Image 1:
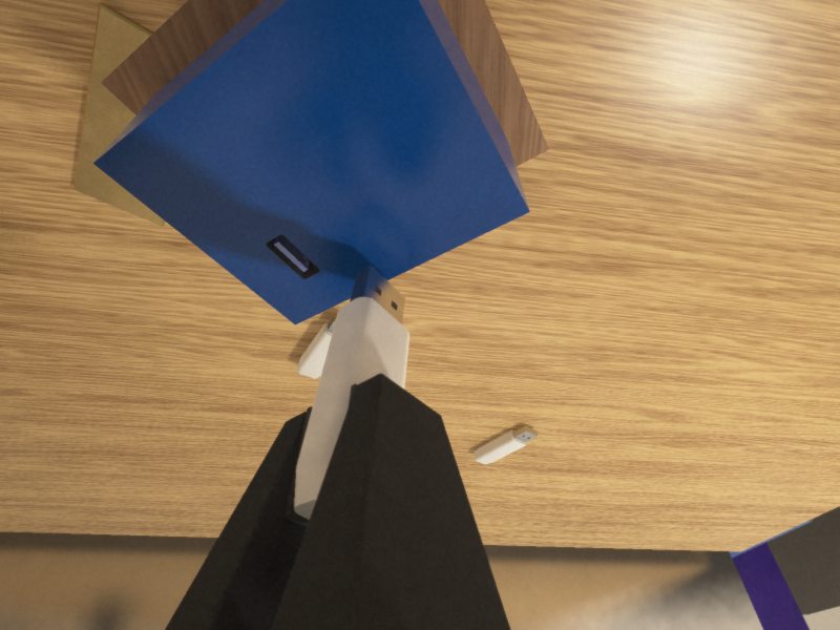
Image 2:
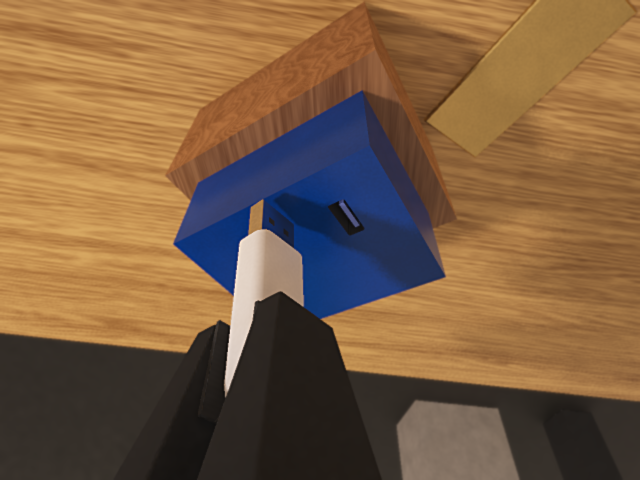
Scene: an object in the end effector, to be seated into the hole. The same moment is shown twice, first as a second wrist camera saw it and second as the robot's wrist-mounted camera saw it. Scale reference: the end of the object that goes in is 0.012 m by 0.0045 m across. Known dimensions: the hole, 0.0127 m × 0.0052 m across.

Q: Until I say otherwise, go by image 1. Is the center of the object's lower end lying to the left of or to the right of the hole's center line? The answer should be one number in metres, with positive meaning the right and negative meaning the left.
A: 0.0202

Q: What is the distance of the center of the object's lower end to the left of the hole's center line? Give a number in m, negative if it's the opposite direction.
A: -0.0202

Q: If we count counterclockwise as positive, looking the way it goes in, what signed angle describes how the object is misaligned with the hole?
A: 7°

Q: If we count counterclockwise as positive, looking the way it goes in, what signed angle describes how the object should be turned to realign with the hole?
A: -7°

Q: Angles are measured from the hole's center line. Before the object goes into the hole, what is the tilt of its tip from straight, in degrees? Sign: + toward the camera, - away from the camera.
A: -2°

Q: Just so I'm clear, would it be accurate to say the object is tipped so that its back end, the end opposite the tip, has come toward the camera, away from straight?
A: Yes

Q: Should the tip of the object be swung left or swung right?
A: It should be swung left.
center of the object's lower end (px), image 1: (381, 285)
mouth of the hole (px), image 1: (293, 258)
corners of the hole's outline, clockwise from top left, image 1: (264, 244), (282, 233), (321, 271), (304, 280)
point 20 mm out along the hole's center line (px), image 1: (276, 324)
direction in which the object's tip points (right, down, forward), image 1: [0.06, -0.69, 0.72]
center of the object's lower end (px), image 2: (272, 215)
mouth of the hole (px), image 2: (346, 218)
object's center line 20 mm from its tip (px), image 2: (270, 276)
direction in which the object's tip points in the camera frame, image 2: [-0.05, -0.73, 0.68]
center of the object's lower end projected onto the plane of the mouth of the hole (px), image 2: (274, 204)
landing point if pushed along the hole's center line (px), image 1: (382, 271)

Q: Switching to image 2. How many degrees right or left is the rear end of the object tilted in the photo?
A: 5° right.

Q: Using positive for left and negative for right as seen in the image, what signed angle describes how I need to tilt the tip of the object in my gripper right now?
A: -5°
